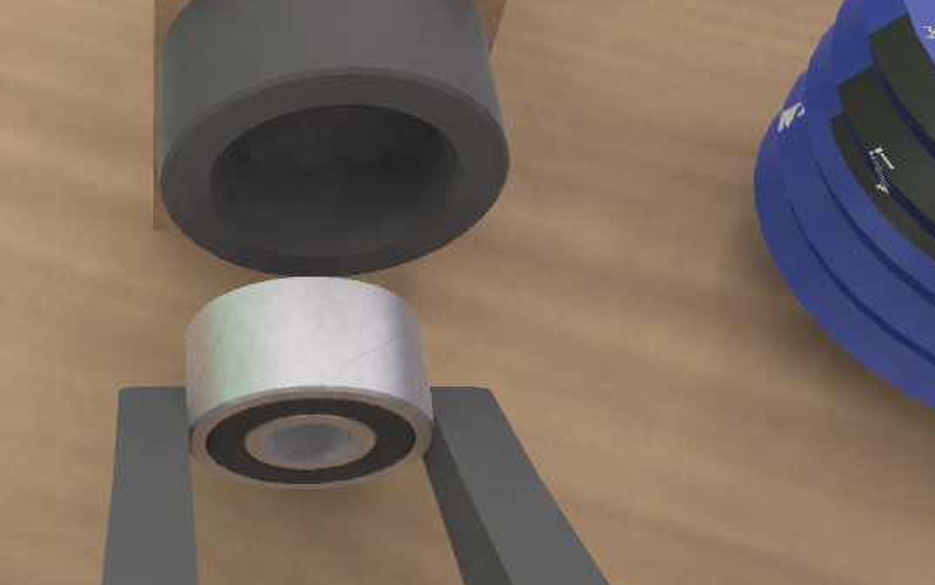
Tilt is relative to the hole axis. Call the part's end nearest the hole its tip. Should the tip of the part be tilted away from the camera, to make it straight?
Yes

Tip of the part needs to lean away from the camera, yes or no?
Yes

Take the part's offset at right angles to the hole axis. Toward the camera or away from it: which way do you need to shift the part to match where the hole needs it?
Toward

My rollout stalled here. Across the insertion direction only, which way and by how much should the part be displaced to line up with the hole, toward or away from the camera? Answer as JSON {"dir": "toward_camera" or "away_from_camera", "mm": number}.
{"dir": "toward_camera", "mm": 10}

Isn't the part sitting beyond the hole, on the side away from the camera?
Yes

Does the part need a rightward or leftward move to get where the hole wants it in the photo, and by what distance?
Rightward, 4 mm
